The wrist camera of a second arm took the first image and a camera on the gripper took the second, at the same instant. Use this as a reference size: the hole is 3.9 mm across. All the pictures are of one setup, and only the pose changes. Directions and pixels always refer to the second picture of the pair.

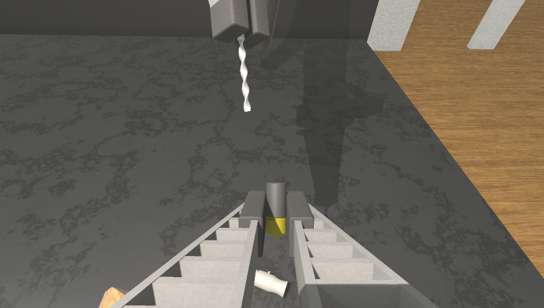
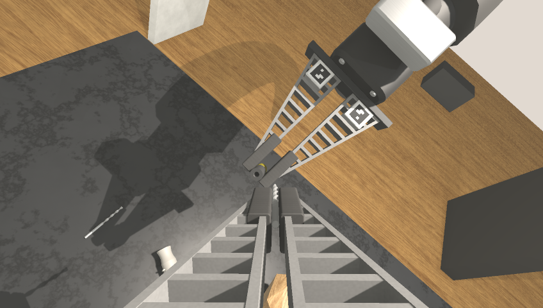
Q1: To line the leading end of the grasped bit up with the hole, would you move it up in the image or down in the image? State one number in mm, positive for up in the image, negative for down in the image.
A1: 0.7
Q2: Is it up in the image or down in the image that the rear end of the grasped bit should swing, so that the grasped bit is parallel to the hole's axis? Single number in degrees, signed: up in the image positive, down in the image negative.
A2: 2
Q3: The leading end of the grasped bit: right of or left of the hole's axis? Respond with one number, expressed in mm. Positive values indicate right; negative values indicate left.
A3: 18.4
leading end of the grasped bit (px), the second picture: [275, 186]
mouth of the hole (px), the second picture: [256, 174]

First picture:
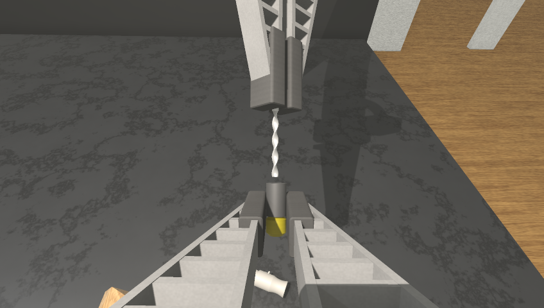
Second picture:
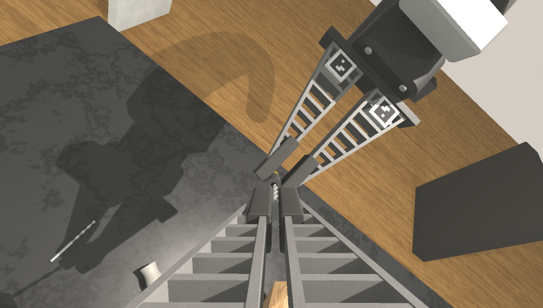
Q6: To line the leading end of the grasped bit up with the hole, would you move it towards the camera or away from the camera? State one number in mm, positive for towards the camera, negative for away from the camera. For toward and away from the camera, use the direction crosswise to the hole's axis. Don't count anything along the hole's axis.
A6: -0.3
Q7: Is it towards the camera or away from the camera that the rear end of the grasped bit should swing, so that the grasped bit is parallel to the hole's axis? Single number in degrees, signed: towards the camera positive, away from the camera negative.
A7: 0
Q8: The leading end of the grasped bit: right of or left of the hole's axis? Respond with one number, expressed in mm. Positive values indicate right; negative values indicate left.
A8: 1.2
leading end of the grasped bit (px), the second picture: [275, 186]
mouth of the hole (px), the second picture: [273, 185]

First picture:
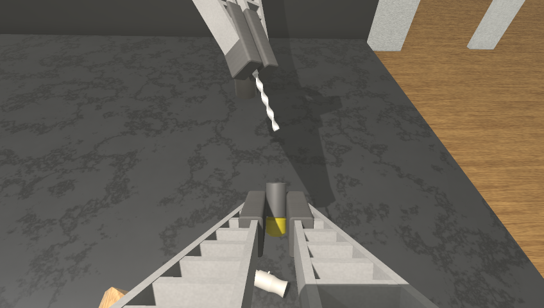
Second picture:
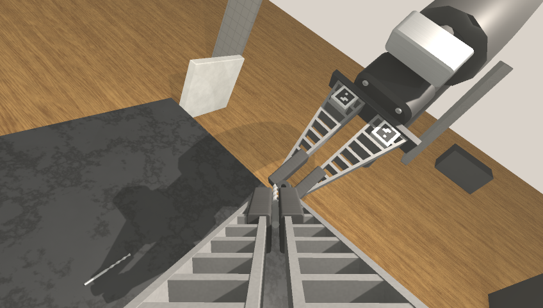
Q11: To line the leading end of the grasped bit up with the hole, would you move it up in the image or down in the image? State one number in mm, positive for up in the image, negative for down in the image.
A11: 1.4
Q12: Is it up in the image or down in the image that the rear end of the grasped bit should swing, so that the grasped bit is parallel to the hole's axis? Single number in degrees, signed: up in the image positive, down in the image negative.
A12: 20
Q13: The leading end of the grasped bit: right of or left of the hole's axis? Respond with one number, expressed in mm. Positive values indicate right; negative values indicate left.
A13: -1.6
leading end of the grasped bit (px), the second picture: [275, 186]
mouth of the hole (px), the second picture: [283, 186]

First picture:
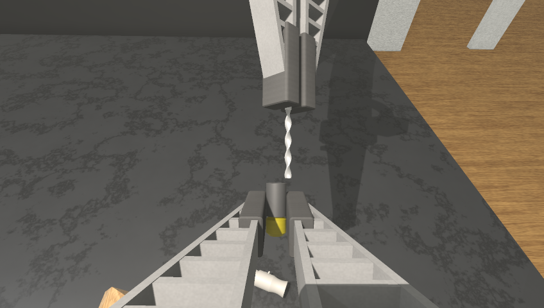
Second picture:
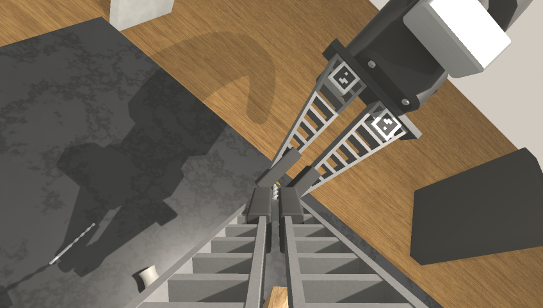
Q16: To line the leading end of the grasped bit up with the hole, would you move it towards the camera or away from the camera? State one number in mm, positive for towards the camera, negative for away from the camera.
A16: -7.8
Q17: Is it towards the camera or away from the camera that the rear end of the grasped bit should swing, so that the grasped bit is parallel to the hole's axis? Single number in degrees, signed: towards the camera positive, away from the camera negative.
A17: 0
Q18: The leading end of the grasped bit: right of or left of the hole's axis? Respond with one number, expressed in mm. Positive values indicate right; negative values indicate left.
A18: 0.2
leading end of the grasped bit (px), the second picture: [275, 186]
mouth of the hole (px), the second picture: [275, 196]
